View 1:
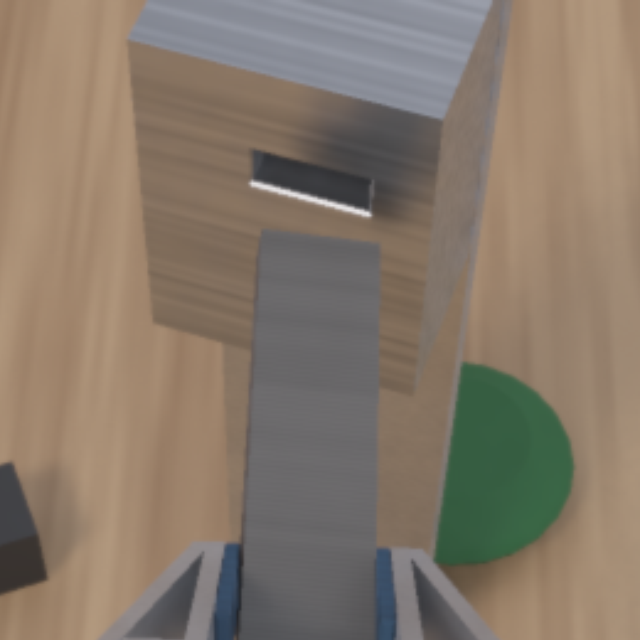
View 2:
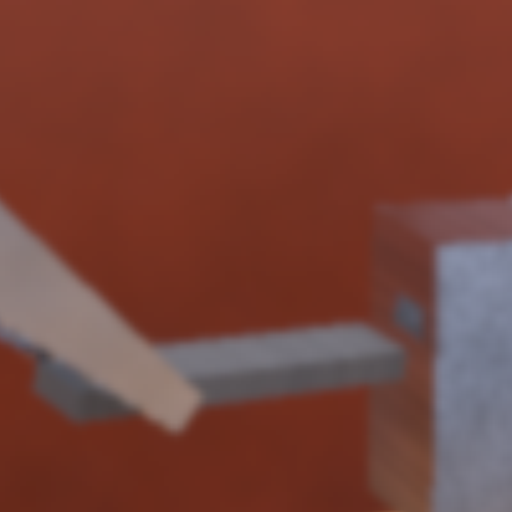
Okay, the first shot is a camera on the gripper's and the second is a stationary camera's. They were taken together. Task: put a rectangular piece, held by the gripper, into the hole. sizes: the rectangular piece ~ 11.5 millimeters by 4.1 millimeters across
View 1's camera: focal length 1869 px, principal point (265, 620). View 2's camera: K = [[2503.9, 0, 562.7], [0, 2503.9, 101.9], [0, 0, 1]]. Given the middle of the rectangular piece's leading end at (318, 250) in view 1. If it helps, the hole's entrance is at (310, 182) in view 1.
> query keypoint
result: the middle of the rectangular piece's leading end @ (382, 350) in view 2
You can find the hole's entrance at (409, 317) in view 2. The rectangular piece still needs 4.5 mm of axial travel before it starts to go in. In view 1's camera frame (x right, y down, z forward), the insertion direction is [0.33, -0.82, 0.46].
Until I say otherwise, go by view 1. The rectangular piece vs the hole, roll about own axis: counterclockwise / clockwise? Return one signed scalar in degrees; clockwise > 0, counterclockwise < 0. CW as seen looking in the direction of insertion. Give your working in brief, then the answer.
Across its tip, its midline runs from (259, 242) to (376, 257)
Matched to the hole, that would run from (258, 248) to (377, 251)
So it's rolled about 8° clockwise
Answer: 8
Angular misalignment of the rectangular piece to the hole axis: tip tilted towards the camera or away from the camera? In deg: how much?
Away, 6 degrees
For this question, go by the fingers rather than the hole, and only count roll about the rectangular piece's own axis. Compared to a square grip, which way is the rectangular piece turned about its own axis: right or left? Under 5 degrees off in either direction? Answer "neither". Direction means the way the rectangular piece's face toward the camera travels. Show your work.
Across its tip, its midline runs from (259, 242) to (376, 257)
Square in the fingers, that would run from (258, 248) to (377, 251)
So it's rolled about 8° right
Answer: Right
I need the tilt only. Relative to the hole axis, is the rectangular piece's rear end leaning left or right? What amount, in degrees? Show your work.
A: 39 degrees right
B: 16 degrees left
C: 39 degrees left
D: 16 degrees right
Tip at (318, 250)
30 mm back along its center line: (309, 507)
If it were straight, that would be at (210, 495)
The difference has a component of 94.2 px right
At about 11.23 px/mm, that's 94.2 / 11.23 = 8.4 mm
Its rear end leans asin(8.4 / 30) = 16° that way, so its tip points left
Answer: D
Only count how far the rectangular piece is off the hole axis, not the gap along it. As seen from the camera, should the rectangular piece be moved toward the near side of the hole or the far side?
near
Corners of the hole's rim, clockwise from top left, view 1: (250, 150), (370, 181), (368, 214), (251, 183)
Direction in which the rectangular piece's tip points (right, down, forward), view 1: [0.04, -0.86, 0.51]
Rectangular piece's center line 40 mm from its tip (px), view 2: (119, 383)
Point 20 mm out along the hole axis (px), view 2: (267, 325)
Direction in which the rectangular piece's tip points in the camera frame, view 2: [0.79, -0.04, 0.62]
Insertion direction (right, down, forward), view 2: [0.93, -0.02, 0.36]
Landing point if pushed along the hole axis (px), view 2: (413, 349)
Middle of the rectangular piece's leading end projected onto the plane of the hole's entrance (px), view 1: (332, 216)
